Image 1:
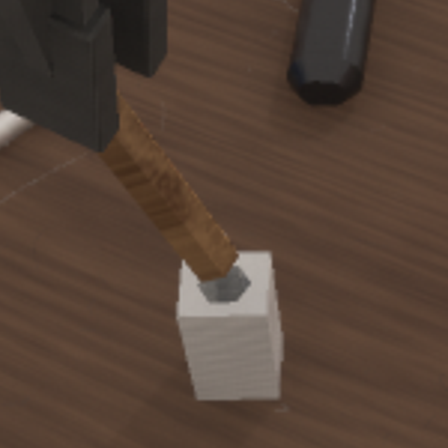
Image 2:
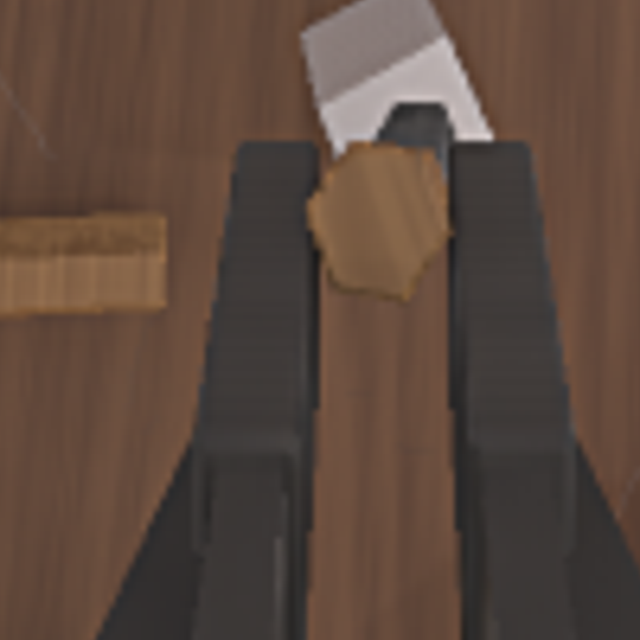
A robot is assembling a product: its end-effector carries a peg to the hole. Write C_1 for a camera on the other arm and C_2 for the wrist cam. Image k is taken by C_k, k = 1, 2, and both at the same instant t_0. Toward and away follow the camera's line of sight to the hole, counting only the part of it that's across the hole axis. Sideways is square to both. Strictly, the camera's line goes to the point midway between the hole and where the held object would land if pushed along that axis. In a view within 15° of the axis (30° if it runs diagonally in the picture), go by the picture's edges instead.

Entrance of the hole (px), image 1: (224, 284)
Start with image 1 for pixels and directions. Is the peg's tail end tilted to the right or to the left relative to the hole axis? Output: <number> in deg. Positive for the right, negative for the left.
-20
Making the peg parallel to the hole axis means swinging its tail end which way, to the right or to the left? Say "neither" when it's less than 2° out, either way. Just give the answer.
Right
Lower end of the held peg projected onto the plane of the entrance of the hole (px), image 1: (223, 295)
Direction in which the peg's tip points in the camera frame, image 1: [0.43, 0.49, 0.76]
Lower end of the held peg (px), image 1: (217, 263)
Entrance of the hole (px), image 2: (416, 149)
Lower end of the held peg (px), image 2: (405, 196)
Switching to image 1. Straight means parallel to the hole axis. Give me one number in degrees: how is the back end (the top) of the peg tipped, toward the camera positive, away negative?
-4°
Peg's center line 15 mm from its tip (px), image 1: (166, 198)
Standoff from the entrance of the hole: 7.3 mm
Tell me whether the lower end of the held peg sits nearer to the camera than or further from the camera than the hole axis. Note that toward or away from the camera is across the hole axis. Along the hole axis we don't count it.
Nearer
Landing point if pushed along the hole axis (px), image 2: (393, 162)
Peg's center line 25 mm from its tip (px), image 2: (394, 205)
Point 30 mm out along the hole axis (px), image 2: (477, 314)
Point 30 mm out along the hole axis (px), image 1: (196, 140)
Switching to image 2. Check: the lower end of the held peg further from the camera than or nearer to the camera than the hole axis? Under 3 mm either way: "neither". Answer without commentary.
neither
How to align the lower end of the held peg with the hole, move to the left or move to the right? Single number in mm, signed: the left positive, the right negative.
-2.2
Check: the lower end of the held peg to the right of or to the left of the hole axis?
Left
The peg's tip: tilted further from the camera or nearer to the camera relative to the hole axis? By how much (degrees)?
21° further
